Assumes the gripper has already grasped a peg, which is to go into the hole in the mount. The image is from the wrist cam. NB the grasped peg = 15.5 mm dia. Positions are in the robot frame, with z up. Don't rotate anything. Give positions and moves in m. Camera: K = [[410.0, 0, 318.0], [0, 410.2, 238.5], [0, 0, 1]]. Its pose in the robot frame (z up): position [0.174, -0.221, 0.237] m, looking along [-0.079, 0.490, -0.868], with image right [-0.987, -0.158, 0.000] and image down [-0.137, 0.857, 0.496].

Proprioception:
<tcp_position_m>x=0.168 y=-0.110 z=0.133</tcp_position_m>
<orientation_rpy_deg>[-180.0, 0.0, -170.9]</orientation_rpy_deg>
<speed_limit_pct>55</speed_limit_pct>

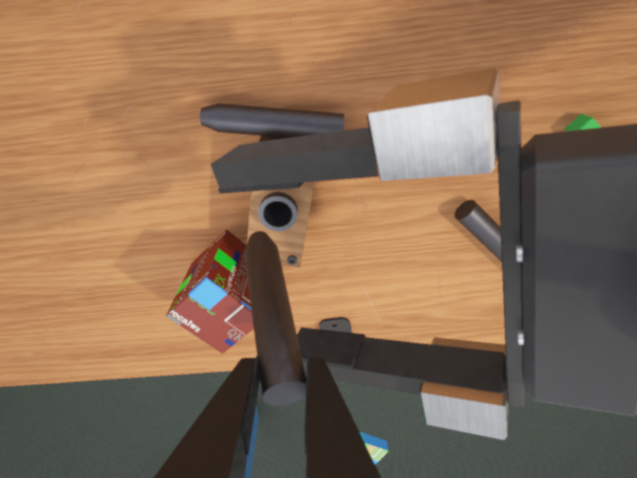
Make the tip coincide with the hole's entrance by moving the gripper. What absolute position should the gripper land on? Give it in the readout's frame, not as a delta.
x=0.162 y=-0.107 z=0.100
